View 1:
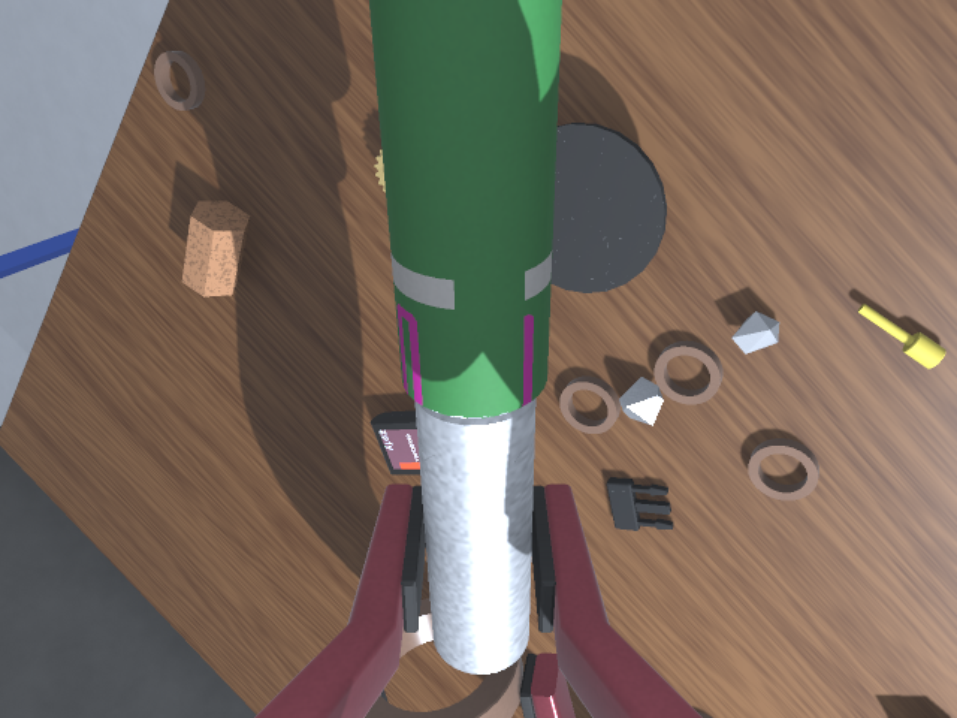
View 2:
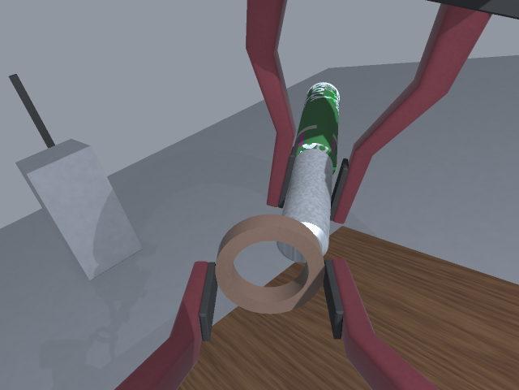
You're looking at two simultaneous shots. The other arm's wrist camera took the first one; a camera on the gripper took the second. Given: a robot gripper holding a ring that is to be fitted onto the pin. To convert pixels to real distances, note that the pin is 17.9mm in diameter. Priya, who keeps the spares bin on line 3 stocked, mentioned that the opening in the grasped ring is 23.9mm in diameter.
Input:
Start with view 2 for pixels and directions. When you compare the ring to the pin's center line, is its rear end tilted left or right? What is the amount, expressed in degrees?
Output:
Right, 9°
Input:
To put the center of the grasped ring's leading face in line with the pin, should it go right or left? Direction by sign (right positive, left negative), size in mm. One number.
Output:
9.6
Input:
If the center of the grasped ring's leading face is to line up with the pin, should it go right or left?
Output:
Right
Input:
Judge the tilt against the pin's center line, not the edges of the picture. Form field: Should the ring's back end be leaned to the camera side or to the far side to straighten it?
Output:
The back end should be leaned 6° to the far side.
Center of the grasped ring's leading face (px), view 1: (432, 658)
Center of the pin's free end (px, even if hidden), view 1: (481, 638)
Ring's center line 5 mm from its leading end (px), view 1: (437, 676)
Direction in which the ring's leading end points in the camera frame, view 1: [-0.17, -0.89, -0.43]
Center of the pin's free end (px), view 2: (301, 246)
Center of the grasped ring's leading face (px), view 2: (269, 258)
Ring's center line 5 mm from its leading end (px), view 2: (269, 268)
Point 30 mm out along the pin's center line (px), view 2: (291, 316)
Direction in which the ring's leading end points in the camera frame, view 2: [0.01, -0.47, 0.88]
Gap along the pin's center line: 7.8 mm
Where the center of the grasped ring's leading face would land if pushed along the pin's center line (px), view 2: (273, 243)
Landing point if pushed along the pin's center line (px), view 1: (430, 632)
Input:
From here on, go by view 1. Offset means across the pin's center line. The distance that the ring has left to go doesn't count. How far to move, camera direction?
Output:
2.1 mm toward the camera.
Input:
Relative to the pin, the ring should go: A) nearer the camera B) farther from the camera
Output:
A
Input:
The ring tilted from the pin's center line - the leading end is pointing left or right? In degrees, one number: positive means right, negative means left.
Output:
-8
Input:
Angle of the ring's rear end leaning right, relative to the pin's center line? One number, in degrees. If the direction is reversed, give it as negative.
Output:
8
